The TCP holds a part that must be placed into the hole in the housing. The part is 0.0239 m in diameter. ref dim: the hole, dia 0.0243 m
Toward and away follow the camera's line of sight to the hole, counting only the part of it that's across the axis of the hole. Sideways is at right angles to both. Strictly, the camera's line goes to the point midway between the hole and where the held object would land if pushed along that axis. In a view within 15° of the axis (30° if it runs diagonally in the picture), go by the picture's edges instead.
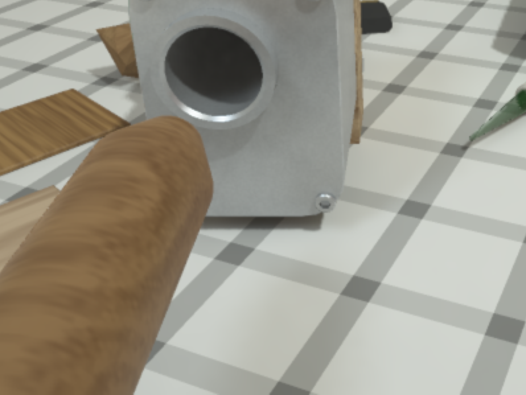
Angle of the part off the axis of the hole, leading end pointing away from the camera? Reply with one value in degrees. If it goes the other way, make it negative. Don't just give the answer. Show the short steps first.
If it were straight, the part would be seen about 34° from end-on
It's seen about 34° from end-on
Its rear end leans 34 - 34 = 0°
Answer: 0
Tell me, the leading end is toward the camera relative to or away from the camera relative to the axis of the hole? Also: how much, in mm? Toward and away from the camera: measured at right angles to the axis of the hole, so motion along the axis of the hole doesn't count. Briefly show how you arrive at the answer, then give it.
Leading end at [170, 143], hole at [212, 74]
Gap along the axis ≈ 33.2 mm
Pushed straight in, it lands at [210, 77]
Its miss has a component of 3.5 px away from the camera
Scale that way ≈ 3.6 px/mm
Offset = 3.5 / 3.6 = 1.0 mm
Answer: 1.0 mm away
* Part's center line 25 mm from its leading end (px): [130, 215]
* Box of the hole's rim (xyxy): [163, 28, 261, 117]
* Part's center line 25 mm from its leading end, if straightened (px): [129, 214]
